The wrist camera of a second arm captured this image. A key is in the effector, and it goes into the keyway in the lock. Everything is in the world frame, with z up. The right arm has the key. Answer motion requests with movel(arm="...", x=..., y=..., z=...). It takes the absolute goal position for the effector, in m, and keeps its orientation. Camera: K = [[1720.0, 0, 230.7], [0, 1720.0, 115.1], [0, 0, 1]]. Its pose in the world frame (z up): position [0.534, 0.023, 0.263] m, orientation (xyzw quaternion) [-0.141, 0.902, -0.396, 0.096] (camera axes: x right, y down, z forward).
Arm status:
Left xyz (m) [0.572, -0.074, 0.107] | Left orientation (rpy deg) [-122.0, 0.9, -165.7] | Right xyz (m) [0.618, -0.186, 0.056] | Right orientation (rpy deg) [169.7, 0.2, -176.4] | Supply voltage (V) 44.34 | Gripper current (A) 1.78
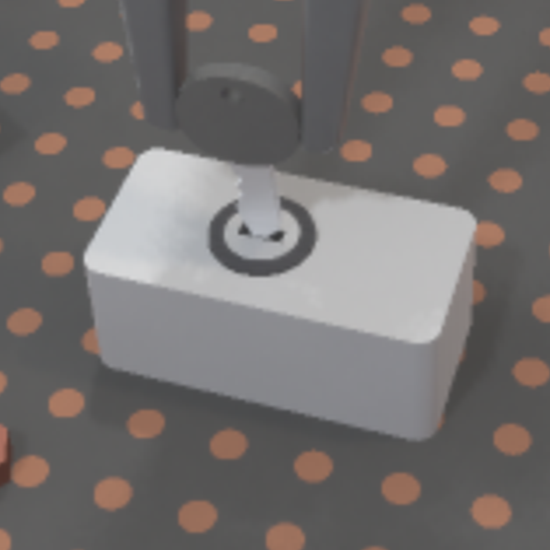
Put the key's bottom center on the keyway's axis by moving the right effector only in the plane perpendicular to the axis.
movel(arm="right", x=0.618, y=-0.186, z=0.056)

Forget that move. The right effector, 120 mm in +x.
movel(arm="right", x=0.738, y=-0.186, z=0.056)
